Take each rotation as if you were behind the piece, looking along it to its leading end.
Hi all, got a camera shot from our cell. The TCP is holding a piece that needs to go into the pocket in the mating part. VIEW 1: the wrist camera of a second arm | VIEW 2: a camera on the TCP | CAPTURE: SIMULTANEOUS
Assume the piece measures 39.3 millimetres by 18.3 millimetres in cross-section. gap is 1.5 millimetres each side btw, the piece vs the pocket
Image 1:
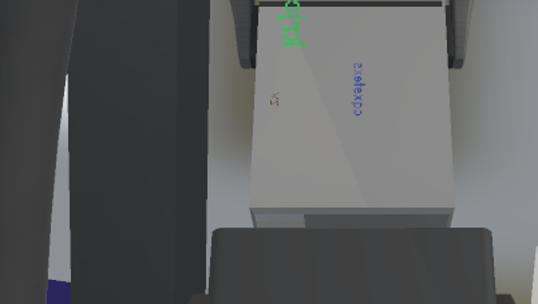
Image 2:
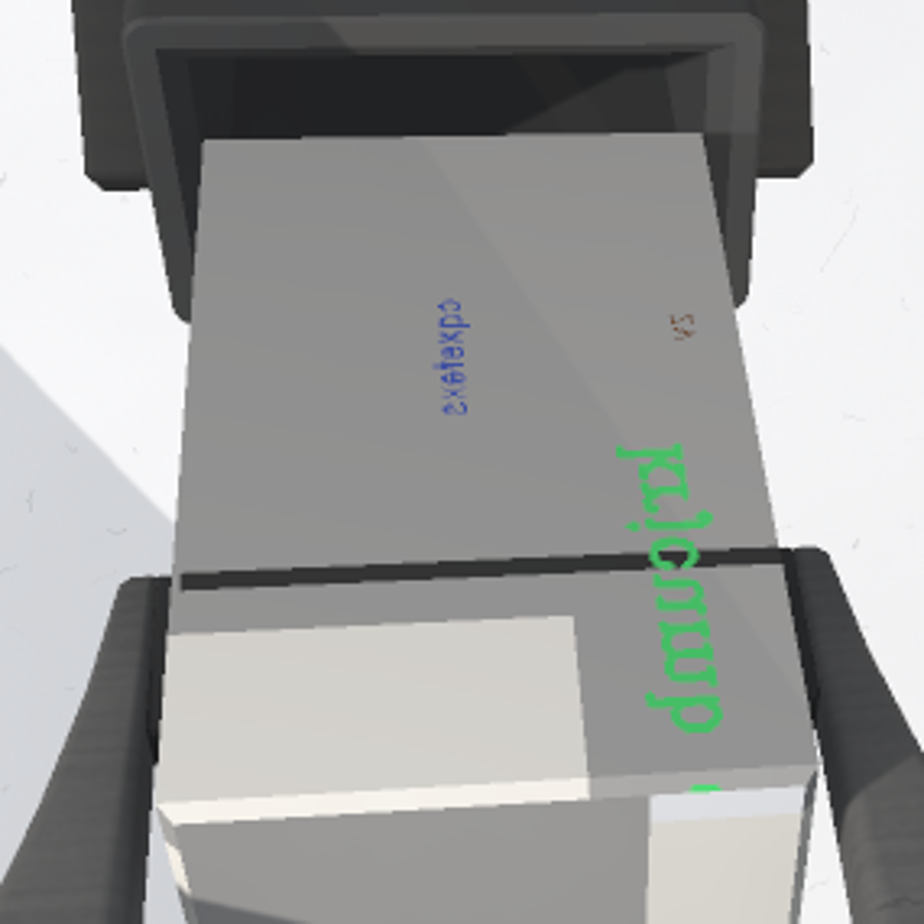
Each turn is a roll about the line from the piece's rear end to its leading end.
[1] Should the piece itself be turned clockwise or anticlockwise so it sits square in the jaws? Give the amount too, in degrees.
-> 0.0 deg
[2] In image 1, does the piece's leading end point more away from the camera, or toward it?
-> toward
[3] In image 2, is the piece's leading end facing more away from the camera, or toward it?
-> away
